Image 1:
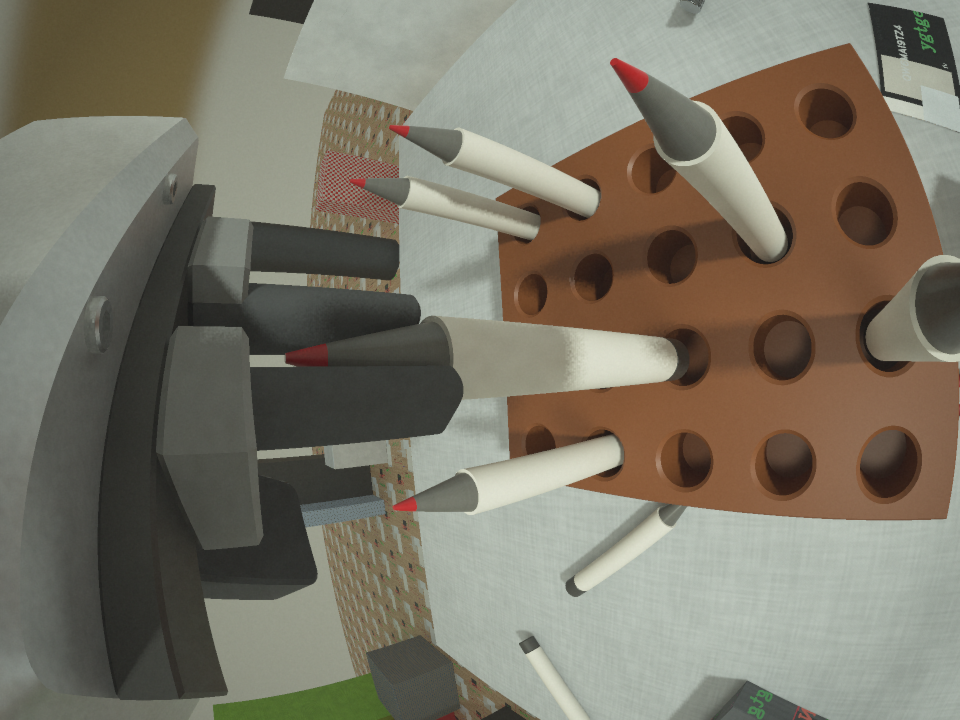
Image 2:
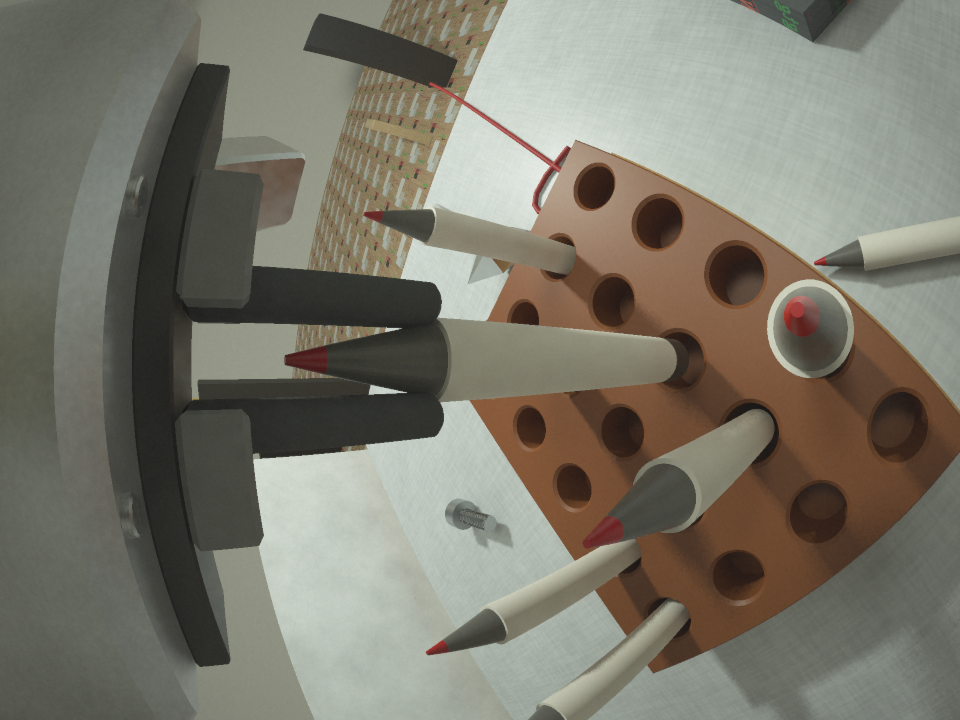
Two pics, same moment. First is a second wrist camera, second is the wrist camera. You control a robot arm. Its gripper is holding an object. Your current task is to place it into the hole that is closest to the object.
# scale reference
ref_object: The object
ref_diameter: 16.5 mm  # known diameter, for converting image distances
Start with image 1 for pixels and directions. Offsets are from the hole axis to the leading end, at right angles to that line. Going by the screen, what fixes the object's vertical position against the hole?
Bring it higher
